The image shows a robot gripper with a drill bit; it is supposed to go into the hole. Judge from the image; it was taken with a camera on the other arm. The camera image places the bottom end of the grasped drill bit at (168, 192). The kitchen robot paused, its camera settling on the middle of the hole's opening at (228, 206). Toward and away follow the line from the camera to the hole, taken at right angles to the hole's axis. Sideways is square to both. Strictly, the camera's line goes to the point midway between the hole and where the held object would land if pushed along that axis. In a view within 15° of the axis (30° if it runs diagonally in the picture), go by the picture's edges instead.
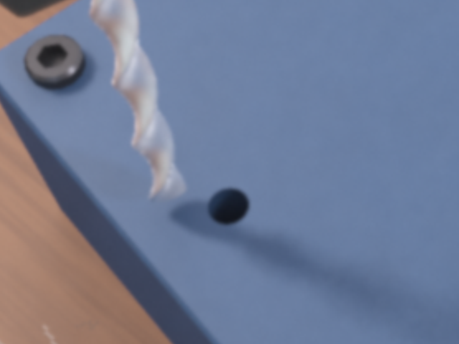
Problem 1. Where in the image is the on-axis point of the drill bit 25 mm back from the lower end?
(113, 12)
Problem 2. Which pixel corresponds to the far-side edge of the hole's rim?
(221, 189)
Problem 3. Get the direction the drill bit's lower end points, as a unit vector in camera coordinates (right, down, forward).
[-0.04, 0.53, 0.85]
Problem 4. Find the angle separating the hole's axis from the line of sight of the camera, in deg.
30.6°
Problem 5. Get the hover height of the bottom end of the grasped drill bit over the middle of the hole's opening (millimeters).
1.7 mm
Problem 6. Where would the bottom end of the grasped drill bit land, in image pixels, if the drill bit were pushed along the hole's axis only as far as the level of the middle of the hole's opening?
(172, 202)
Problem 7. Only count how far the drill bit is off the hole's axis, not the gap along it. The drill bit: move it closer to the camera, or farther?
Closer
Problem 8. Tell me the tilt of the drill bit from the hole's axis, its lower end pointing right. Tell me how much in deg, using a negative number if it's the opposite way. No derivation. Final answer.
-3.4
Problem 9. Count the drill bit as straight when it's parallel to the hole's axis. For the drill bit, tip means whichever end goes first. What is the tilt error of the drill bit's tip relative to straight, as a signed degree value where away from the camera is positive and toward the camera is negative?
-1.6°
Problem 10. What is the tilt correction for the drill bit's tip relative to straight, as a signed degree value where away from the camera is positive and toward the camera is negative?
+1.6°
